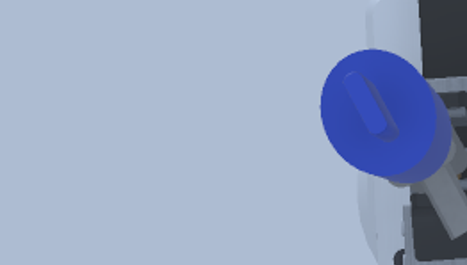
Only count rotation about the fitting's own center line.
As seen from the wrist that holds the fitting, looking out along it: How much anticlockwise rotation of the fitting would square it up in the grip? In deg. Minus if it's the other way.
25.2
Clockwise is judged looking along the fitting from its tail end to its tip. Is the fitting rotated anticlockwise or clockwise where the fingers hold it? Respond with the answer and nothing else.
clockwise
